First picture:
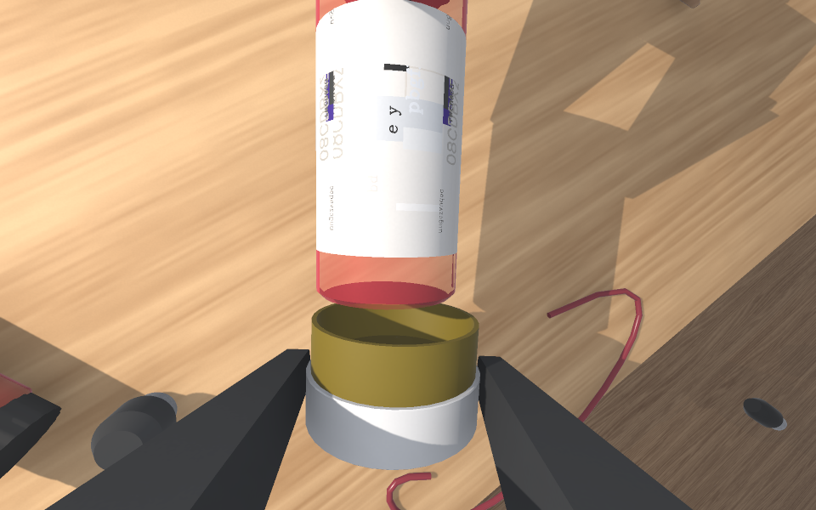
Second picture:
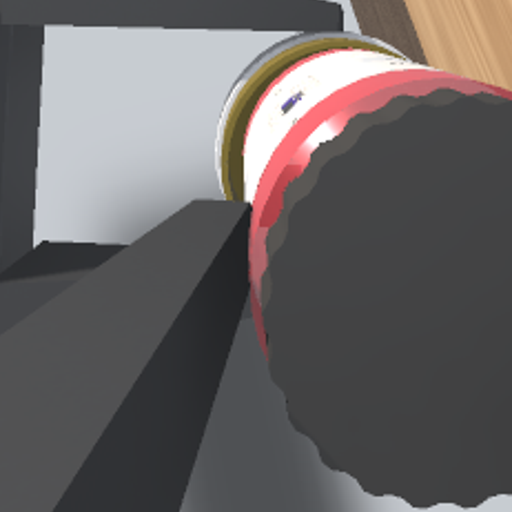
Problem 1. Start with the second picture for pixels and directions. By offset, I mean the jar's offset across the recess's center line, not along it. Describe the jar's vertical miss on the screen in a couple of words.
Too far up
